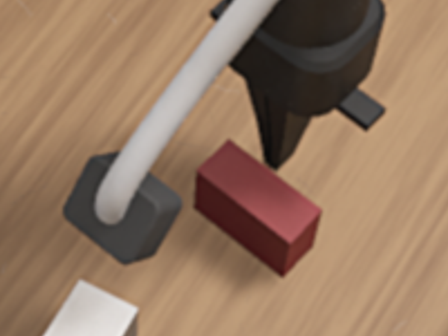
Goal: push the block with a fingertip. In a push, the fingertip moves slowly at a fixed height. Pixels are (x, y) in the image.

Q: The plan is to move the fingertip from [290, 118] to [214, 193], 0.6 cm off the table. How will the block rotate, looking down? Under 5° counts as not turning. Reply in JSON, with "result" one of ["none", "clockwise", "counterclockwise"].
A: {"result": "counterclockwise"}
